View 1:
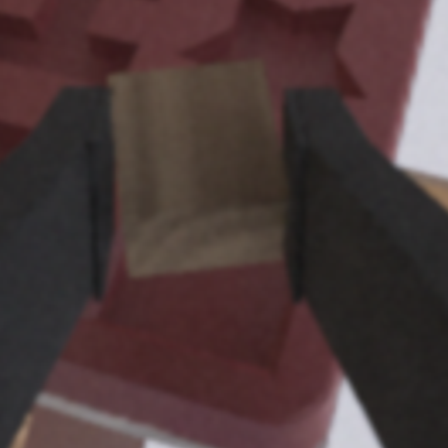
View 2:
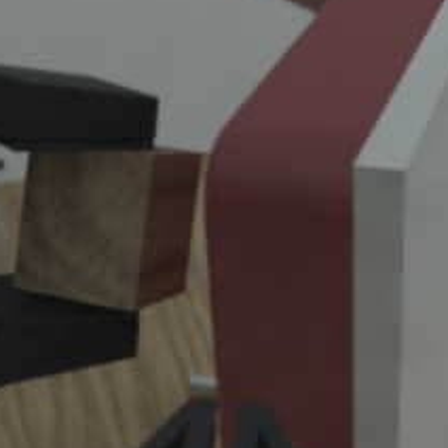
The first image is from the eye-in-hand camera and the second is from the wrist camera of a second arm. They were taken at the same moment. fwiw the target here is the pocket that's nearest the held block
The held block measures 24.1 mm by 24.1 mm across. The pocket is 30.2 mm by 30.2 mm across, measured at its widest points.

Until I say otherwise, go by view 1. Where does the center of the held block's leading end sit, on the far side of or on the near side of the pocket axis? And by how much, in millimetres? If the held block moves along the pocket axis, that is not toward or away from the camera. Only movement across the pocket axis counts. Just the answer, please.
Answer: far side, 2.3 mm

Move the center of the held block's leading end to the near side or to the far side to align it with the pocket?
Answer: near side

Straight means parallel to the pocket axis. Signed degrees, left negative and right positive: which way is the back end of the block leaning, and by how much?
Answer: +2°

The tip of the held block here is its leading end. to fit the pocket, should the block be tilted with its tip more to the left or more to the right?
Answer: right

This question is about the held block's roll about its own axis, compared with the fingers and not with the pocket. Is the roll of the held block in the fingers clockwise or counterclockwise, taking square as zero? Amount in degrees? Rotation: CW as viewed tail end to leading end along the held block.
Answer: counterclockwise, 7°

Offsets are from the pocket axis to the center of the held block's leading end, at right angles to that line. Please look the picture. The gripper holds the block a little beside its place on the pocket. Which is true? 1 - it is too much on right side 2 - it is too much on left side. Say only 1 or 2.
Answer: 2

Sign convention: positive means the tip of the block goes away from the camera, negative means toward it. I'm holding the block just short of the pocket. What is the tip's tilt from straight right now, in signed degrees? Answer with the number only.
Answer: 3

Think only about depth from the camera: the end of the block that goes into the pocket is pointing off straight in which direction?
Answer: Away from the camera

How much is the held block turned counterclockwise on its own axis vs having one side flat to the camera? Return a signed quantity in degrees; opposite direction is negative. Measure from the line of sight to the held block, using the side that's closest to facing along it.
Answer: 7

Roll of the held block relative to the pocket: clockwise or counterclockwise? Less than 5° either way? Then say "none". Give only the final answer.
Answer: counterclockwise

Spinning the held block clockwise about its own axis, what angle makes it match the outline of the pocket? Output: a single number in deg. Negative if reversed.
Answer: 25
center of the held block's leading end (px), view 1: (196, 199)
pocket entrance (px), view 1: (206, 259)
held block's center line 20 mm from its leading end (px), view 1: (195, 136)
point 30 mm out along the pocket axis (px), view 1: (199, 167)
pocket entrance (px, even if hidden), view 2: (264, 237)
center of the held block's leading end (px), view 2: (170, 228)
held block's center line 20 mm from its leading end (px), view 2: (57, 208)
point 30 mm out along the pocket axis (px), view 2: (88, 213)
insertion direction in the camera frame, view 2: [0.94, 0.07, -0.34]
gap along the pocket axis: 16.5 mm
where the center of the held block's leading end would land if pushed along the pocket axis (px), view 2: (268, 241)
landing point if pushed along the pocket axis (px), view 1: (200, 247)
